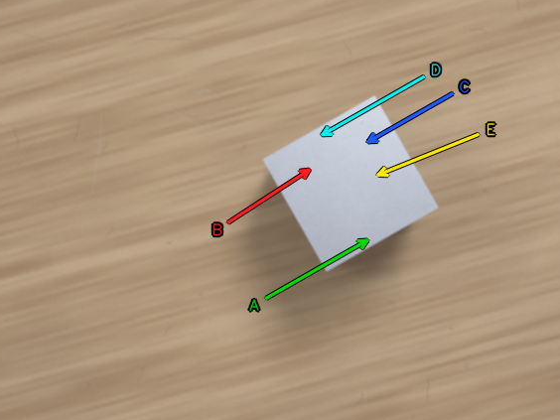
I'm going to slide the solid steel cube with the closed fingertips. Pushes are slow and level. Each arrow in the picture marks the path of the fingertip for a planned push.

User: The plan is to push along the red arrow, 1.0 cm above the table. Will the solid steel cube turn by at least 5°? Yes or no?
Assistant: Yes
